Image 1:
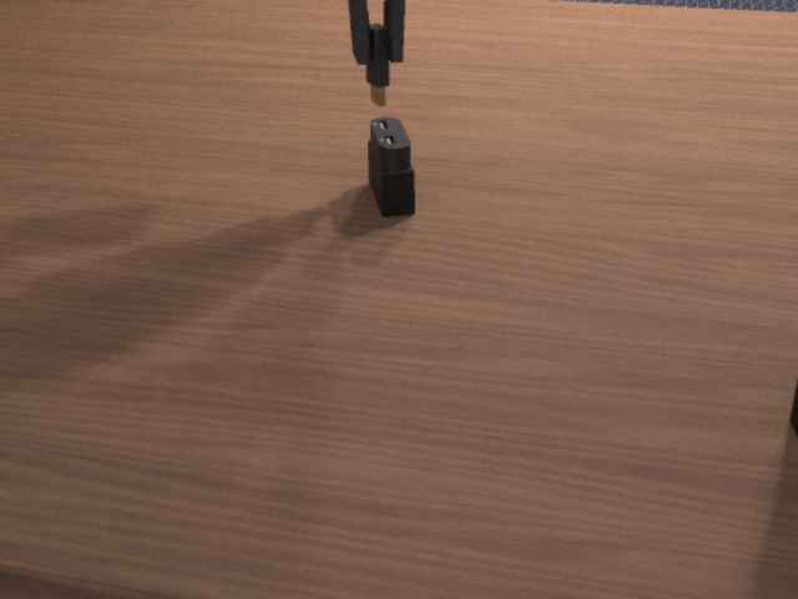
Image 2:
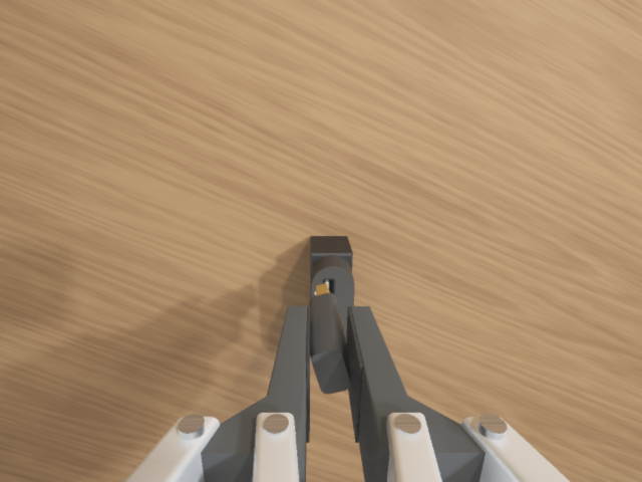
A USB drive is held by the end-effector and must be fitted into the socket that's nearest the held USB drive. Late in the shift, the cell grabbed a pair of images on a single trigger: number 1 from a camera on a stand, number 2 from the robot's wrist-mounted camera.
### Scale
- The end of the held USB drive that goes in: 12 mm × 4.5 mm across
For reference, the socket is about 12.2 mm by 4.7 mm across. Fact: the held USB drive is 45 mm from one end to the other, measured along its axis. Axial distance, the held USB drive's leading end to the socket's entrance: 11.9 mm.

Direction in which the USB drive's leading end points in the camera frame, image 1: [0.01, 0.86, 0.51]
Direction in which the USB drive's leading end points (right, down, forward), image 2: [0.00, -0.33, 0.94]
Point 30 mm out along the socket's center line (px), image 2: (332, 330)
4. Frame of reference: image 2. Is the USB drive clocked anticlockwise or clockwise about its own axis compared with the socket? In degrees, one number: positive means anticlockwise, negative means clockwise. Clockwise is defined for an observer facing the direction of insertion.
15.7
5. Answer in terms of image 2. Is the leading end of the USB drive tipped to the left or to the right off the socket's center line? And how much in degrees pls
0.0 deg
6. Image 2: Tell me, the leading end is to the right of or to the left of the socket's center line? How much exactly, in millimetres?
Left, 1.8 mm
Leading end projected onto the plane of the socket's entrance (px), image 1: (378, 122)
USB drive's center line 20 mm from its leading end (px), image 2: (327, 324)
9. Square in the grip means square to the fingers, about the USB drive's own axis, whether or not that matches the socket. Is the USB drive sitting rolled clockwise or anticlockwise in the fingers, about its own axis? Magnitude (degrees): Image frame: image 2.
Anticlockwise, 15.7 deg
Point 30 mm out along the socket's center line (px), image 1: (382, 75)
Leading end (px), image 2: (325, 297)
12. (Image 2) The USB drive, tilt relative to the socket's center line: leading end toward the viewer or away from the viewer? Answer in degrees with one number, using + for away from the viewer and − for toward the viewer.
0.0
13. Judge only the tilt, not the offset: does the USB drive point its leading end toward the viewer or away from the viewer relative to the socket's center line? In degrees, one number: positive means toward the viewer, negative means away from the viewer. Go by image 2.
0.0
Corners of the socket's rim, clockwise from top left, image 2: (323, 279), (334, 279), (334, 305), (323, 305)
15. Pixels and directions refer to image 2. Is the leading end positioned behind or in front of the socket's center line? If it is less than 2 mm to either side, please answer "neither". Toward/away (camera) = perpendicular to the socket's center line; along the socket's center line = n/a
In front
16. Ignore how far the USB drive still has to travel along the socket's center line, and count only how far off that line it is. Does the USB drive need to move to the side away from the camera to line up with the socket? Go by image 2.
Yes
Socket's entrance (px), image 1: (383, 124)
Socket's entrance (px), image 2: (328, 292)
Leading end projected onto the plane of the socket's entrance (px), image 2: (324, 284)
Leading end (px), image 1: (378, 103)
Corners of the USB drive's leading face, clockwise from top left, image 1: (370, 100), (377, 99), (386, 105), (379, 107)
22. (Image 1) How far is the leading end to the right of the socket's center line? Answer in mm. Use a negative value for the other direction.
-2.7
